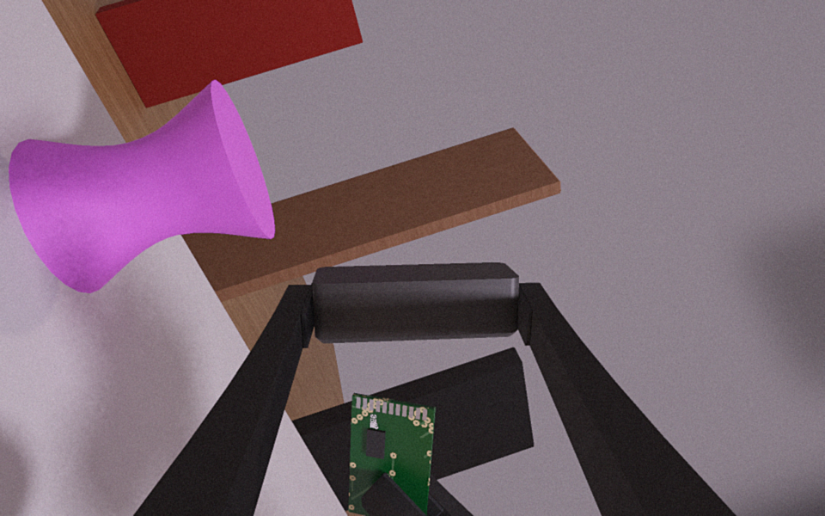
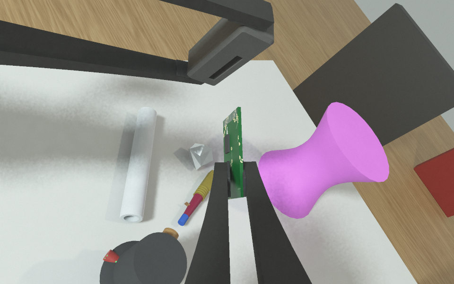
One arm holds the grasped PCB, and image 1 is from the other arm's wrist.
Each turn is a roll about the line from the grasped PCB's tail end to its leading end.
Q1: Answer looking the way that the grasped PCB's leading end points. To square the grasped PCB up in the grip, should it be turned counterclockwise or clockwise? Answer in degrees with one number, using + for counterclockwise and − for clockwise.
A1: 17
